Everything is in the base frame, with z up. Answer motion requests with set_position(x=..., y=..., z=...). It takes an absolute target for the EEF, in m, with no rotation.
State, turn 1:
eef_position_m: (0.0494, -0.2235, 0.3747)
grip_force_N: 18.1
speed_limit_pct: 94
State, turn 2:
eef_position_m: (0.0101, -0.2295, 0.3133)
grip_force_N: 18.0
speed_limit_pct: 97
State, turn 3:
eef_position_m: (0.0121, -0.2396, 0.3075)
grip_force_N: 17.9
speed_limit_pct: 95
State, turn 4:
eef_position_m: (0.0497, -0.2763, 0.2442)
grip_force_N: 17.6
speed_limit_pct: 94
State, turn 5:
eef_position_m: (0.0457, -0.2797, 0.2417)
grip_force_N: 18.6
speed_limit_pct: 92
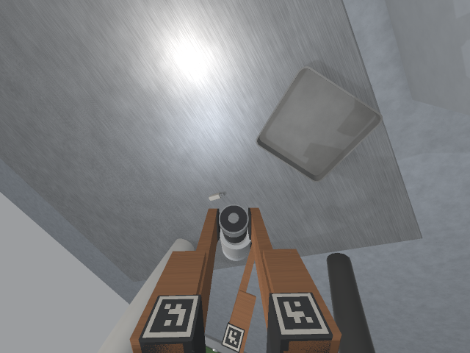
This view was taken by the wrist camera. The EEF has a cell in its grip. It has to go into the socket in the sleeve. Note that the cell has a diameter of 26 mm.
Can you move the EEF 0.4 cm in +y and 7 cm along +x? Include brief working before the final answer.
Now at (0.0457, -0.2797, 0.2417)
Move by (0.0700, 0.0040, 0.0000)
x: 0.0457 + 0.0700 = 0.1157
y: -0.2797 + 0.0040 = -0.2757
z: 0.2417 + 0.0000 = 0.2417
Answer: set_position(x=0.1157, y=-0.2757, z=0.2417)
